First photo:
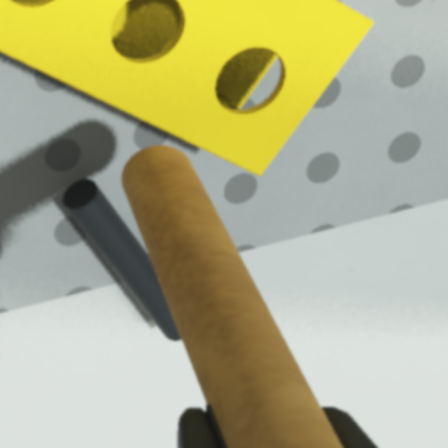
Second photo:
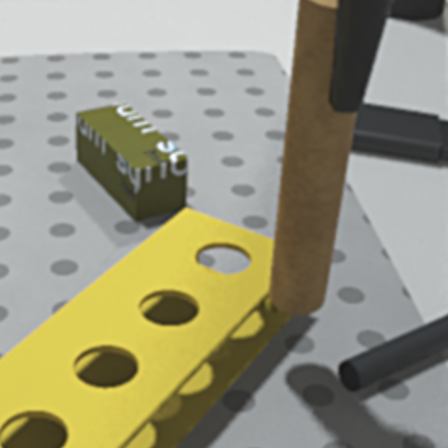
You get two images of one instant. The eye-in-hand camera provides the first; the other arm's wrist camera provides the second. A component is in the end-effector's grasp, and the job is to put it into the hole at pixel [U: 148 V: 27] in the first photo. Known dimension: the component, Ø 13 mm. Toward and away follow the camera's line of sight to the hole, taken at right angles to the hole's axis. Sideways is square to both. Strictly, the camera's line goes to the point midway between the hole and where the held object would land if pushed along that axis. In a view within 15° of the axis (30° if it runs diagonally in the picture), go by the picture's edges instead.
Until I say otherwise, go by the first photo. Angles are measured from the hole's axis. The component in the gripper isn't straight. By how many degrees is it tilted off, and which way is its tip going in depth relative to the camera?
8.5°, tip away from the camera

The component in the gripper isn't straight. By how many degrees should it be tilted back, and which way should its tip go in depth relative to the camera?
8.5°, tip toward the camera

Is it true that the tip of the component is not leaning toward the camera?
Yes

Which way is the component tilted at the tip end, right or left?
Right

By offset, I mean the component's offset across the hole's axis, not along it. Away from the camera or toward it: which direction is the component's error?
Away from the camera.

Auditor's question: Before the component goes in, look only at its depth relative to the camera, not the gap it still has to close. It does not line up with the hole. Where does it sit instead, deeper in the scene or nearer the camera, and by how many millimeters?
Deeper in the scene, 24 mm
